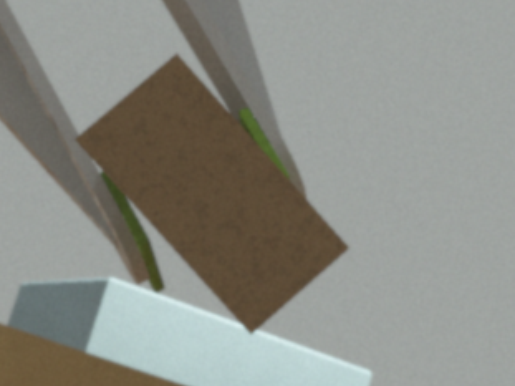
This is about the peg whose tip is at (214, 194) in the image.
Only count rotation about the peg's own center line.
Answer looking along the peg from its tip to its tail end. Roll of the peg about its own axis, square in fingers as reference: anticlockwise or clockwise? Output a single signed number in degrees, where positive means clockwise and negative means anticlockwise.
-16

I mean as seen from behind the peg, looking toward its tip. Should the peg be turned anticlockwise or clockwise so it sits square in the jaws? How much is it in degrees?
16° anticlockwise

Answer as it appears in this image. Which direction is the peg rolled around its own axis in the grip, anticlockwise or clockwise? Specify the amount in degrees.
16° anticlockwise

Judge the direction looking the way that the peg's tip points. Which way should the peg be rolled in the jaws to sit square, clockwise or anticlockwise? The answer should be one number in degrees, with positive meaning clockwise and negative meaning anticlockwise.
-16
